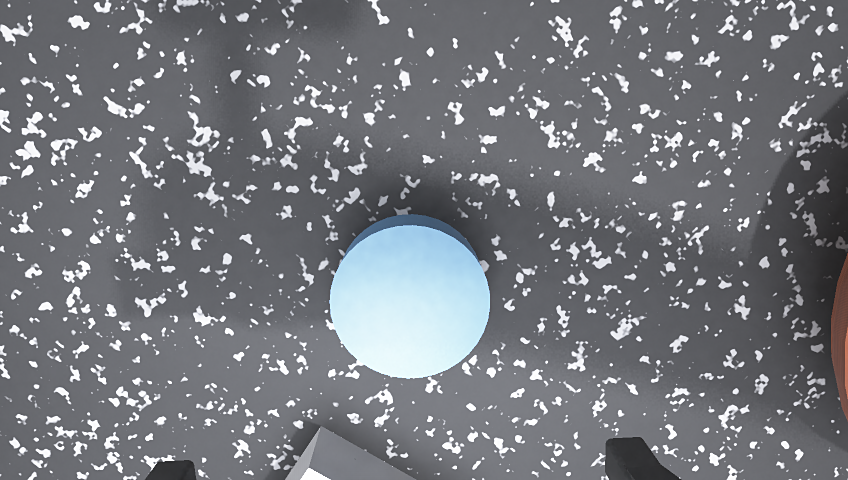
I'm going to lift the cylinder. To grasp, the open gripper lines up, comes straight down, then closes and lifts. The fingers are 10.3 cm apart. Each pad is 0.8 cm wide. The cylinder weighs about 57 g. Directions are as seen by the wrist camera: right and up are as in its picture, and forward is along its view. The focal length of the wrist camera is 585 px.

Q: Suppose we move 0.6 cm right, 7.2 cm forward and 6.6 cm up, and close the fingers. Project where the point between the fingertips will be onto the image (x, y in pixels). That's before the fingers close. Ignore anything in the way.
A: (425, 217)

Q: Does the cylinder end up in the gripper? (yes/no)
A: no

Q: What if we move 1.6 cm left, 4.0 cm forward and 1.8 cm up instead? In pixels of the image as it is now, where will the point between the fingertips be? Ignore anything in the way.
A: (356, 362)
